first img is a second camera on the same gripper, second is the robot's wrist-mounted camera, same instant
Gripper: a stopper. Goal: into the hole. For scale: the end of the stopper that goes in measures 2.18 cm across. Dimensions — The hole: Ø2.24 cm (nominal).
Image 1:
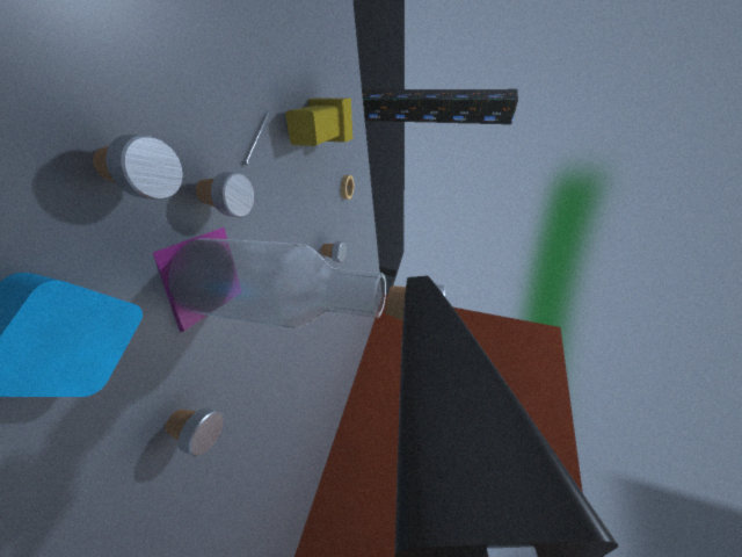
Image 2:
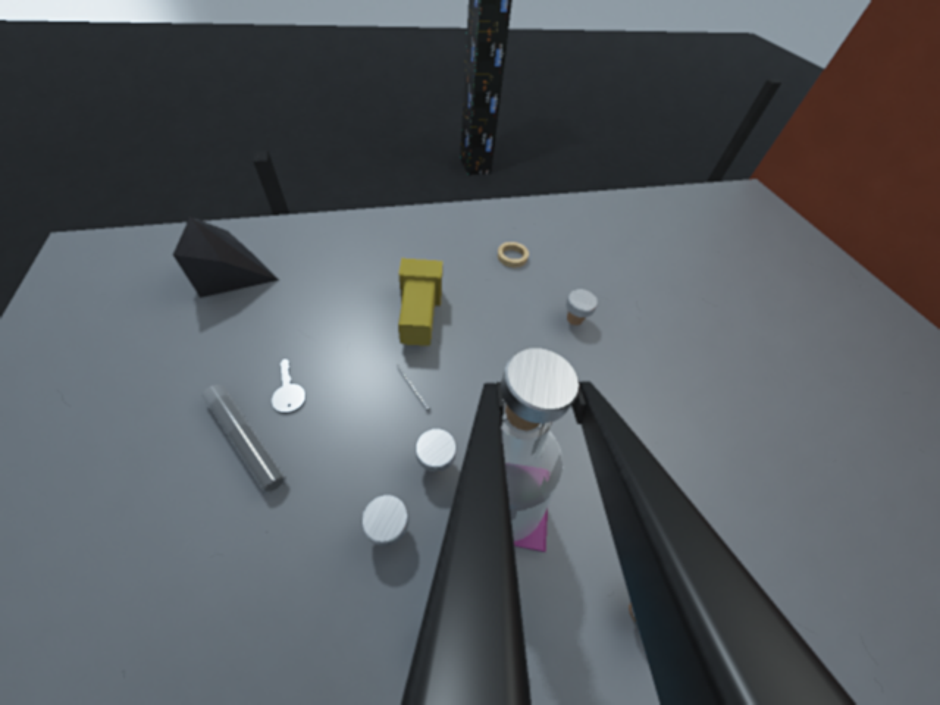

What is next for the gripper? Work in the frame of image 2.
Tilt the stopper's tail end 9 degrees to the left and 2 degrees nearer to the camera, pivoting on its leading end. Shift the stopper 4.5 mm further from the camera. Then slide it straight in.
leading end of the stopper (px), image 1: [388, 299]
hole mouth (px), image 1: [380, 295]
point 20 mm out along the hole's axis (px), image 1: [412, 299]
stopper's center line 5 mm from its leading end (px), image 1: [396, 301]
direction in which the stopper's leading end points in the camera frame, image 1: [-0.96, -0.21, 0.20]
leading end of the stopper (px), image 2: [523, 413]
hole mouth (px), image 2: [523, 412]
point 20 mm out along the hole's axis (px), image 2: [528, 390]
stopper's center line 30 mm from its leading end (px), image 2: [542, 377]
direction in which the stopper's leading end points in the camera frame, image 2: [-0.15, 0.60, 0.78]
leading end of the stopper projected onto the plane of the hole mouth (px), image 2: [522, 420]
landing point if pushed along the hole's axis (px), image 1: [378, 298]
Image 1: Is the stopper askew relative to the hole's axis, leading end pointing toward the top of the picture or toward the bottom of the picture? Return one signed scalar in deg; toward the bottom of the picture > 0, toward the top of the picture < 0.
-7
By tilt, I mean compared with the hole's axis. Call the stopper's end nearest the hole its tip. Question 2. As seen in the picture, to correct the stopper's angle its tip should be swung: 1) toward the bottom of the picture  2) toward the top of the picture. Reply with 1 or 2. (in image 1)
1
